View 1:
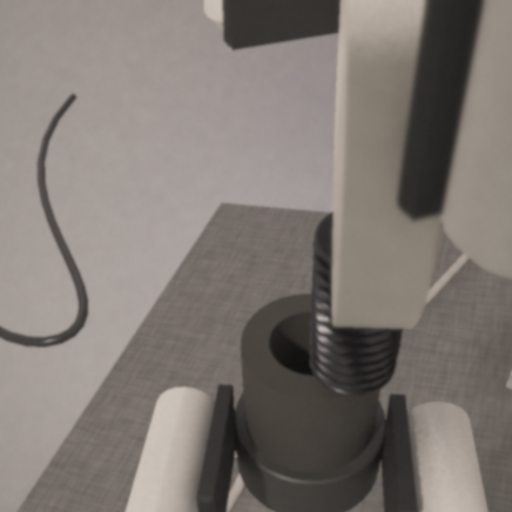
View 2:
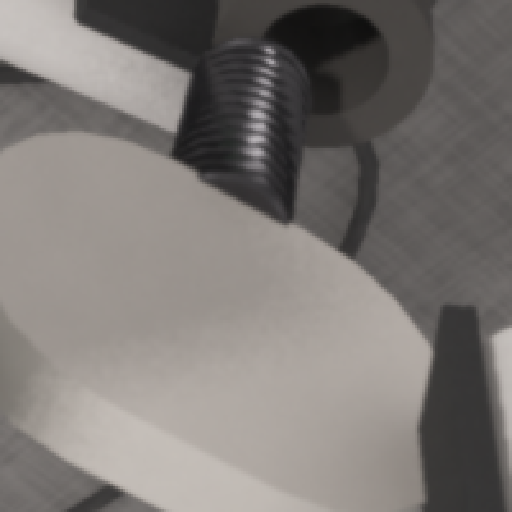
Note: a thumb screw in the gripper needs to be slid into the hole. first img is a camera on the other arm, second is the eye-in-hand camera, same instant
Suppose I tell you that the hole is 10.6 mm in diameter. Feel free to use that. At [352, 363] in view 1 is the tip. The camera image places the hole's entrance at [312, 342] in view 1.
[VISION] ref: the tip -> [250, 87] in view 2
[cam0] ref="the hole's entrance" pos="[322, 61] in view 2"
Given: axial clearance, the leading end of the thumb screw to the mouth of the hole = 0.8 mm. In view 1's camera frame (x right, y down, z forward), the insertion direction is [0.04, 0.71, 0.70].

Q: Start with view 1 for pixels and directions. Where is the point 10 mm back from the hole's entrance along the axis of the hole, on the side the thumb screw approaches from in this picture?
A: [315, 279]
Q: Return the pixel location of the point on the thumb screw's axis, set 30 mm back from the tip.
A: [374, 138]
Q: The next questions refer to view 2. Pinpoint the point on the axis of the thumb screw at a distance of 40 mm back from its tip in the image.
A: [178, 438]
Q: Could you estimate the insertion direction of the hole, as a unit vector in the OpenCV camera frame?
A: [0.16, -0.61, 0.78]
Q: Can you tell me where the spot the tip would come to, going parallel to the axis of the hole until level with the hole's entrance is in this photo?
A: [251, 81]
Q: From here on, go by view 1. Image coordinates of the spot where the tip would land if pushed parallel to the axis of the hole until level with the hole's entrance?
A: [352, 367]
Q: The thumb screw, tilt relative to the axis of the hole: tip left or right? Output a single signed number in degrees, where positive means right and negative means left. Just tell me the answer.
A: 0.5
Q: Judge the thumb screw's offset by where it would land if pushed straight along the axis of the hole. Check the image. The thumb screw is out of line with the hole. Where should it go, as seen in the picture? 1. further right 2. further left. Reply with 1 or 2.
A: 2
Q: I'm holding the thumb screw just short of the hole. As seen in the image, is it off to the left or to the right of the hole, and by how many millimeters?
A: To the right, 4.8 mm
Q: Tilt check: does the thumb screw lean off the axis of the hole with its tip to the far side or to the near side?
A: far side
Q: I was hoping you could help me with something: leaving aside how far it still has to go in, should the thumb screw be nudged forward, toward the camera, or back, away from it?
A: back
